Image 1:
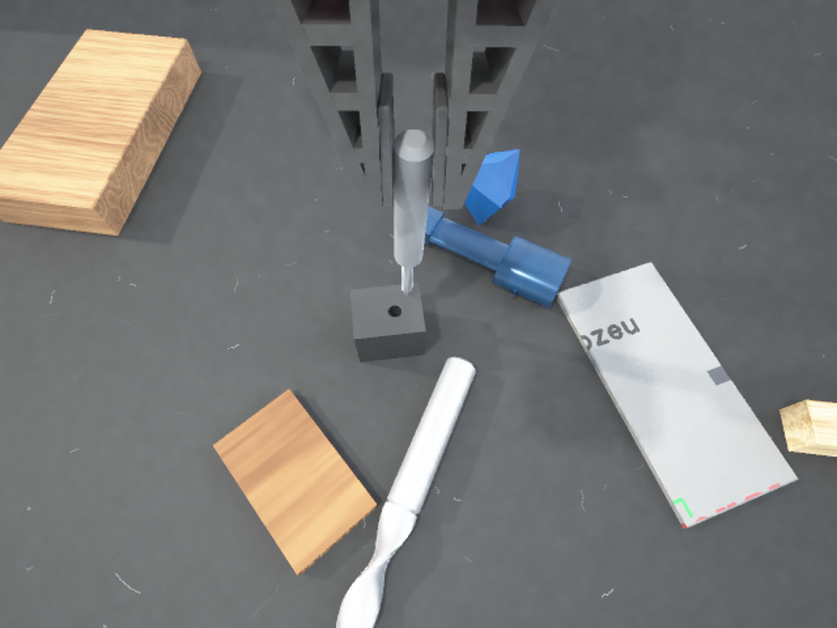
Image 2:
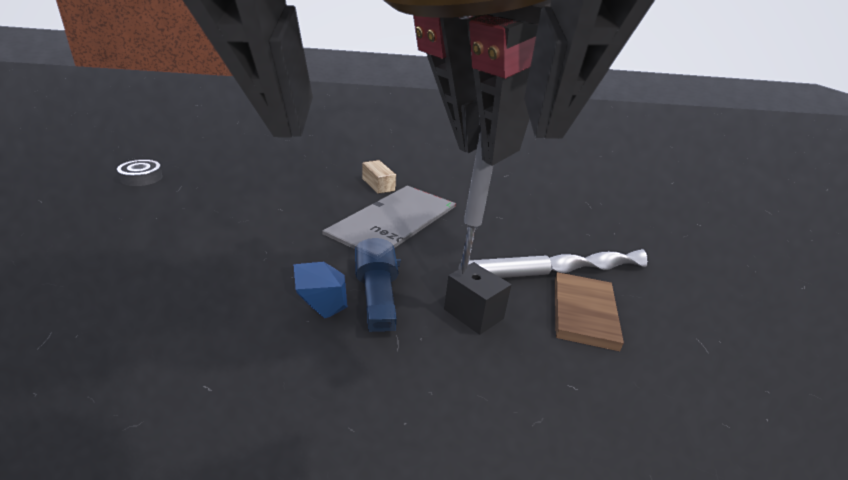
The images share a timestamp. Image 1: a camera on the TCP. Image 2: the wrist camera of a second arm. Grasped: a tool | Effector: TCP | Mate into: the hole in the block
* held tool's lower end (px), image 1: (406, 294)
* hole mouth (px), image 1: (395, 310)
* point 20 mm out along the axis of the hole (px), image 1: (393, 282)
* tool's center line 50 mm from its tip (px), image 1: (410, 218)
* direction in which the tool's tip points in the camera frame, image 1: [-0.04, 0.37, 0.93]
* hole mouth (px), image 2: (476, 276)
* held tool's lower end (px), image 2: (462, 274)
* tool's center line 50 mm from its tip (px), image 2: (480, 183)
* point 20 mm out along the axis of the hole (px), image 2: (481, 244)
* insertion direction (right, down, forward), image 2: [-0.08, 0.85, 0.52]
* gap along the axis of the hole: 1.4 mm
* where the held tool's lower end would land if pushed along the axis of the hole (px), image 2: (462, 276)
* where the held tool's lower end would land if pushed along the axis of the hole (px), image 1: (406, 296)
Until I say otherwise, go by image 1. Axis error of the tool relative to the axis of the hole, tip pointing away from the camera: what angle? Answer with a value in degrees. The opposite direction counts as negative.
5
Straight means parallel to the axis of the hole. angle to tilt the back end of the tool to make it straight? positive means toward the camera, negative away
-5°
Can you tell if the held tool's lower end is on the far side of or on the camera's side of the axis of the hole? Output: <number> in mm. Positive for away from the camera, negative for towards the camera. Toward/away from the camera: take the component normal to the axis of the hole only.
5.8
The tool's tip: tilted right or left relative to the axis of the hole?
left
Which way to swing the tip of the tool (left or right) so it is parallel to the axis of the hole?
right
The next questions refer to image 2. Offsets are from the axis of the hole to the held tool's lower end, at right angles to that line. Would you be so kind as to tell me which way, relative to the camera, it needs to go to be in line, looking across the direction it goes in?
Away from the camera
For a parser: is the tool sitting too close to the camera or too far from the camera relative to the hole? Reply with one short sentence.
It is too close to the camera.
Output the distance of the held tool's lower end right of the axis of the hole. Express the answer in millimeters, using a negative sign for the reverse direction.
-7.2
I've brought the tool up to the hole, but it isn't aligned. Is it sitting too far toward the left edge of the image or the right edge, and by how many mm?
The left edge, 7.2 mm
